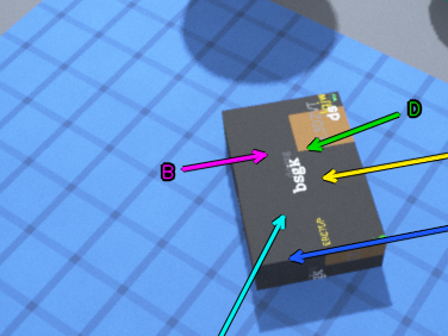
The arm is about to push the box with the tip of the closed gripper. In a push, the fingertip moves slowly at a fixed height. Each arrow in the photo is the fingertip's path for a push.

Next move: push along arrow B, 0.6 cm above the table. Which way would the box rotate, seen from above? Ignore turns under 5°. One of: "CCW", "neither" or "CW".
CW
